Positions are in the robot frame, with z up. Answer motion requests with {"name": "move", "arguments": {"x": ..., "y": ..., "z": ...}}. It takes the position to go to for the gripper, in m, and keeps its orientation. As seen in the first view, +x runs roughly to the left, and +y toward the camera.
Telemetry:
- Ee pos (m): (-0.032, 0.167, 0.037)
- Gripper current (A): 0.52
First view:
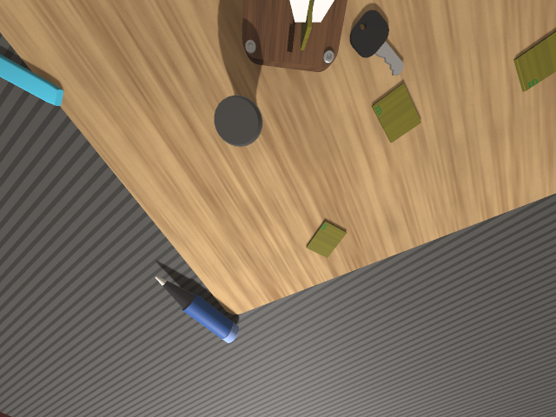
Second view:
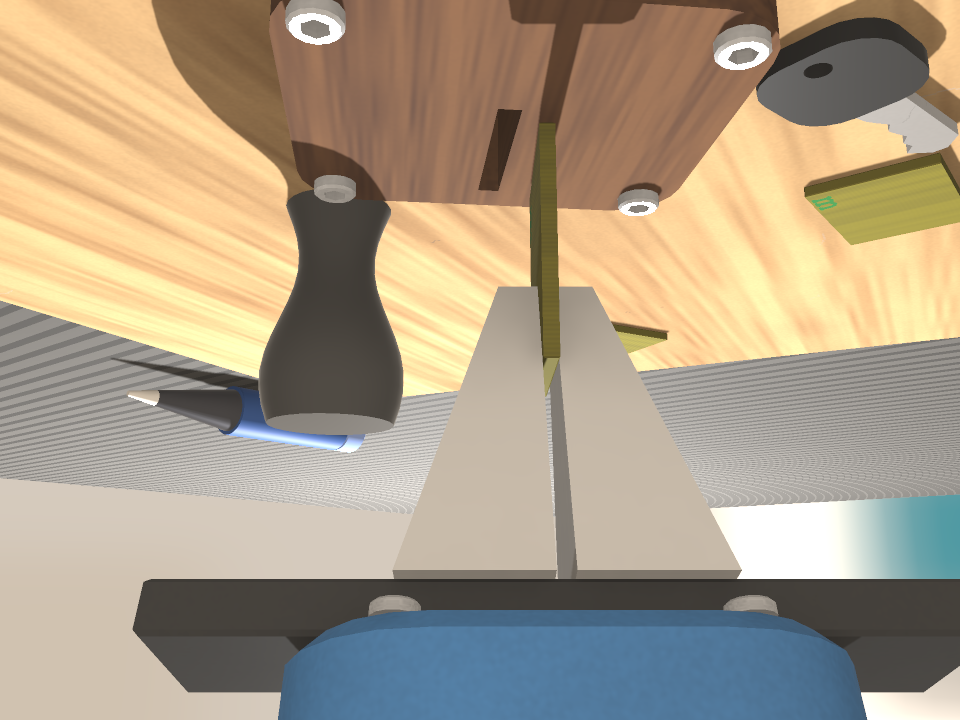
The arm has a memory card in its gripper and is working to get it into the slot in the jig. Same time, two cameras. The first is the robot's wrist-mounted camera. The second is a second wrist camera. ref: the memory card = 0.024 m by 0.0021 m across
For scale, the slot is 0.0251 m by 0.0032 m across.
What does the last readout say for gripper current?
0.52 A

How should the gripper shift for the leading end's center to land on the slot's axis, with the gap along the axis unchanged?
{"name": "move", "arguments": {"x": -0.026, "y": 0.168, "z": 0.037}}
